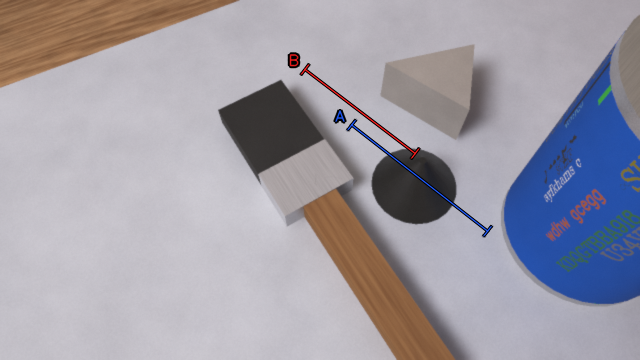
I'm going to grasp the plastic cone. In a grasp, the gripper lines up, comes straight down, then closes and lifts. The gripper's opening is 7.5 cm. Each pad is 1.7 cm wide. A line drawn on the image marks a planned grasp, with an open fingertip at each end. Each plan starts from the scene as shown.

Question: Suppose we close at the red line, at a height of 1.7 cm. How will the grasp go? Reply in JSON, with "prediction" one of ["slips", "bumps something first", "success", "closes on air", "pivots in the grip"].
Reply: {"prediction": "bumps something first"}

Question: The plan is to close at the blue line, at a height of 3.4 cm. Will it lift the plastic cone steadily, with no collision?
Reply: No
